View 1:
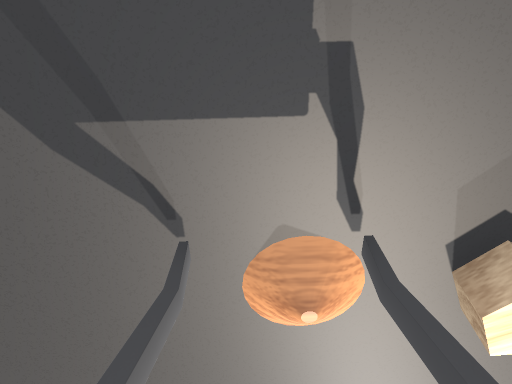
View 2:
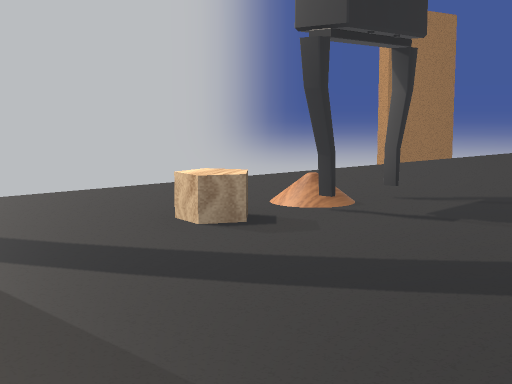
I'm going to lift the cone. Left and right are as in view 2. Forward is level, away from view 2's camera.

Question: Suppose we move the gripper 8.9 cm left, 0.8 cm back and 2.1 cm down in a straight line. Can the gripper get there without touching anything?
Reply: No.
